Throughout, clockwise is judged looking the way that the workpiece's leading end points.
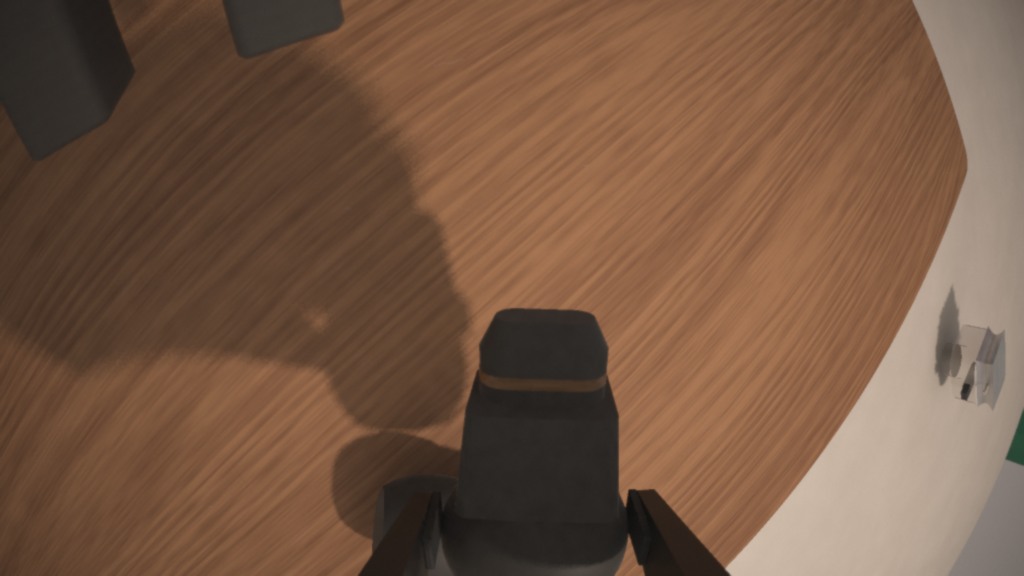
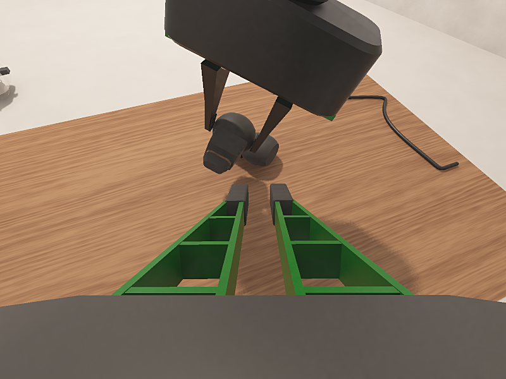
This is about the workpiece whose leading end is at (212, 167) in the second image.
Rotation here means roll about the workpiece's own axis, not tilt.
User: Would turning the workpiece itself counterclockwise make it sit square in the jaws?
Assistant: no

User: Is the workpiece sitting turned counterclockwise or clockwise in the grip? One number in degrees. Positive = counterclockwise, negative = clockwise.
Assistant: 3.3

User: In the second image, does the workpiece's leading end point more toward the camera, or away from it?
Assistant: toward
